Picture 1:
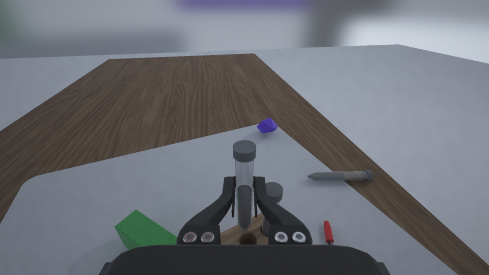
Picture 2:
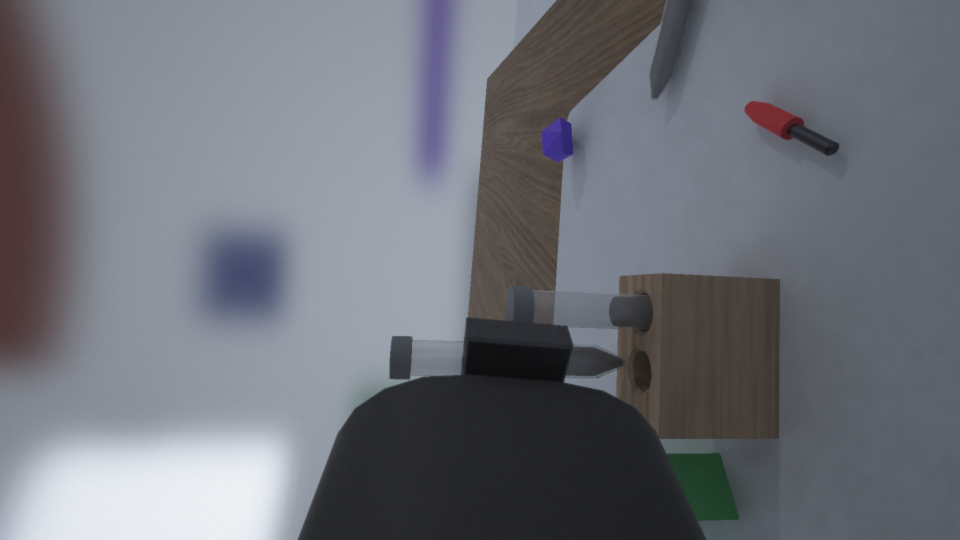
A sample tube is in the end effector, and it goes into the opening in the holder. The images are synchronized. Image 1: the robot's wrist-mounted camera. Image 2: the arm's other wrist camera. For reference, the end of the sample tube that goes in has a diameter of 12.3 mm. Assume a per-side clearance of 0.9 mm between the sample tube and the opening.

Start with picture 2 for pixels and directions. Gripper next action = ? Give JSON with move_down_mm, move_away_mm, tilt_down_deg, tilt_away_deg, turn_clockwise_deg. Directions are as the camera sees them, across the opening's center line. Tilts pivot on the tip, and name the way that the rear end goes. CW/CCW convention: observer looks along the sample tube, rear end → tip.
{"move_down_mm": 2.9, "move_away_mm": -8.2, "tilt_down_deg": 0, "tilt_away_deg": 0, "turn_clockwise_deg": 0}
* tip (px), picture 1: (244, 230)
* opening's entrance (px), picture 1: (248, 240)
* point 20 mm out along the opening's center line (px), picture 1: (248, 224)
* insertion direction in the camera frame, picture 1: [0.00, 0.84, 0.54]
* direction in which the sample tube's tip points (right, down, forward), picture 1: [0.00, 0.84, 0.54]
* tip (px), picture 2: (623, 362)
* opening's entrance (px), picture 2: (638, 370)
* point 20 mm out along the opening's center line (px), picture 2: (584, 369)
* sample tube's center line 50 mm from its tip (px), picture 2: (491, 359)
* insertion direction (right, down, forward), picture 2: [0.99, 0.05, 0.13]
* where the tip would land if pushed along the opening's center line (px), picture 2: (627, 362)
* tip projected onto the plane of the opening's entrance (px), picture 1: (244, 231)

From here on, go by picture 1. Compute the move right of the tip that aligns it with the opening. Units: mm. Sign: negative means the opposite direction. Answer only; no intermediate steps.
3

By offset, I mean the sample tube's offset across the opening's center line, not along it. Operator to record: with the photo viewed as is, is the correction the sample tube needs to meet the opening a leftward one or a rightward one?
Rightward

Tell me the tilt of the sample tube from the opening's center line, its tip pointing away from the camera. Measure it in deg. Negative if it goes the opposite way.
0
